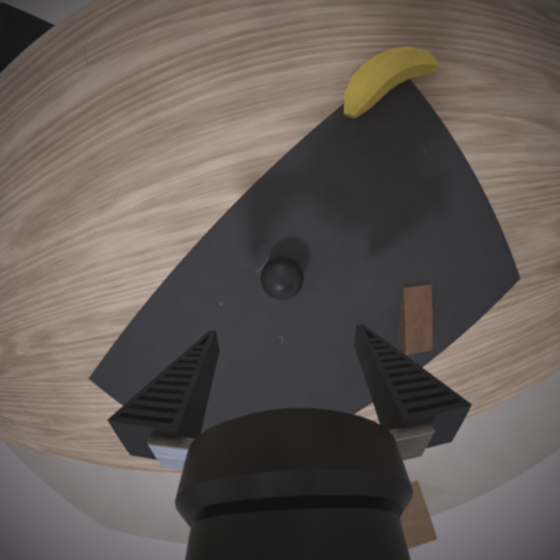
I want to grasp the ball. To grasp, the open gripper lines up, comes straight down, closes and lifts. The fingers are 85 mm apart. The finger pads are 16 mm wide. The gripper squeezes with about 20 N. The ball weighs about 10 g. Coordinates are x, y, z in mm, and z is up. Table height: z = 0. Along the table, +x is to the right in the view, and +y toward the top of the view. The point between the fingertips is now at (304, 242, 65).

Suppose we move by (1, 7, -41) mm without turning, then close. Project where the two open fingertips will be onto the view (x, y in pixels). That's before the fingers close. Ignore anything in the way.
(228, 301) and (344, 296)

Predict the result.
It slips out of the fingers as they lift.
